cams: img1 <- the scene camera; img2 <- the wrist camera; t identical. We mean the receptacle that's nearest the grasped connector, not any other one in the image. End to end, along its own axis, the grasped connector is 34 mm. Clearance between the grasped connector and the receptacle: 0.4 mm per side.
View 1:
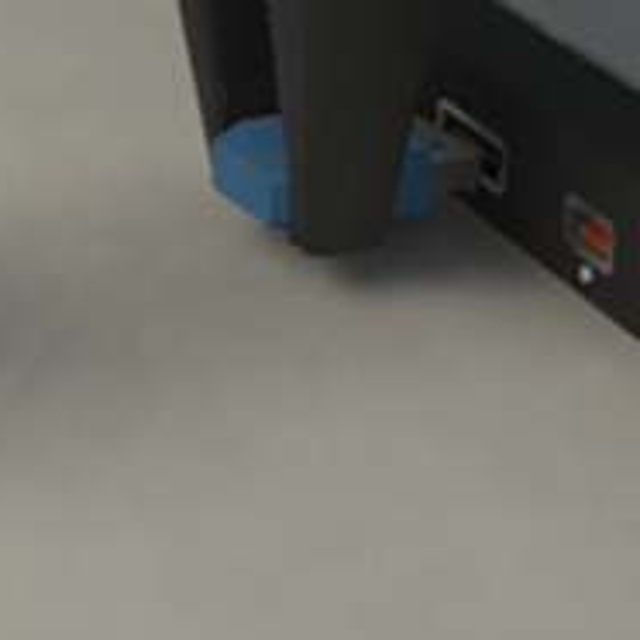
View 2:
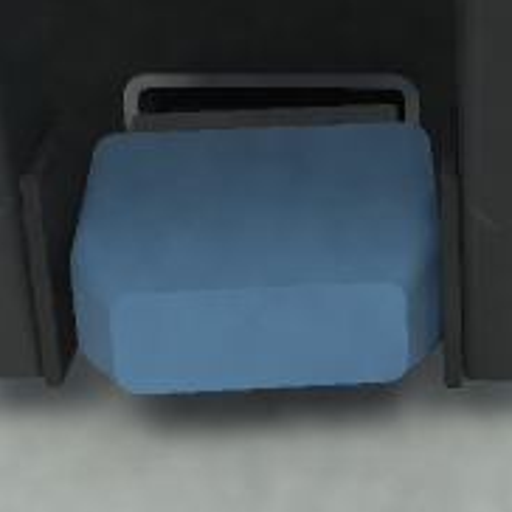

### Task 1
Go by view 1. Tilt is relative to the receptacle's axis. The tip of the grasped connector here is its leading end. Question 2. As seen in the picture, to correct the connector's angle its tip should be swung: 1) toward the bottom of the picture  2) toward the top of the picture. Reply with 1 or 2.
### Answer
1
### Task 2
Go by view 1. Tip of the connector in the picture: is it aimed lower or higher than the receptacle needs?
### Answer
higher
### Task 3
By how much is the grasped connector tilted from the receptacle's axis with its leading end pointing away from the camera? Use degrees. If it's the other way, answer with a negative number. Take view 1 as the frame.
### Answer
6
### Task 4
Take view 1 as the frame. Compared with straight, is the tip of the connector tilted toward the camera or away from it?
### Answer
The tip is tilted 6° away from the camera.
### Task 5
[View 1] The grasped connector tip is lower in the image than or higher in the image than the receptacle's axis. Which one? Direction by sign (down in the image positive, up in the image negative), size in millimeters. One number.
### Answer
0
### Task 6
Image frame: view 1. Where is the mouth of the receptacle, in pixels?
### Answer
(471, 146)
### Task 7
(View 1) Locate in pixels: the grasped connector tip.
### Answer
(446, 148)
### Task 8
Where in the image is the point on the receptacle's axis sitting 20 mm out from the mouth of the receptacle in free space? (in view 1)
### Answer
(344, 162)
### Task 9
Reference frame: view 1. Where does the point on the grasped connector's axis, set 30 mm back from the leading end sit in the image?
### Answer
(263, 178)
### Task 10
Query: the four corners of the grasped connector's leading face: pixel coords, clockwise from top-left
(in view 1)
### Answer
(412, 111), (483, 152), (482, 185), (410, 144)
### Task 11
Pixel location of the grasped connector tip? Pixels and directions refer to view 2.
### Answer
(266, 136)
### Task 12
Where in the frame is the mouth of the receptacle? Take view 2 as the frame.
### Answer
(272, 119)
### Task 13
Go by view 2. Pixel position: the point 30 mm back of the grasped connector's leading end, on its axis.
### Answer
(261, 311)
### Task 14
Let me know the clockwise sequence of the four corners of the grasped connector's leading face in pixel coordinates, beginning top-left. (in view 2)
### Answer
(130, 113), (396, 102), (398, 159), (135, 170)
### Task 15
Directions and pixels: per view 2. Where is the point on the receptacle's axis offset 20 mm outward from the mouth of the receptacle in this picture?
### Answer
(241, 226)
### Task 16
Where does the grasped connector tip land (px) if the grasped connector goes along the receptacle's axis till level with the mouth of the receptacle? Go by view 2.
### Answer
(271, 117)
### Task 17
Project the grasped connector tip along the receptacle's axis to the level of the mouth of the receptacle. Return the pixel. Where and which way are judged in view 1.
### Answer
(471, 144)
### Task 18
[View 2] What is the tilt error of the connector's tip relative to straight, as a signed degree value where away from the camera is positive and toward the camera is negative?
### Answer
+2°
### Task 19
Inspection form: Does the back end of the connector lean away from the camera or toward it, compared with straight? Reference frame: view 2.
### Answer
The back end leans 2° toward the camera.
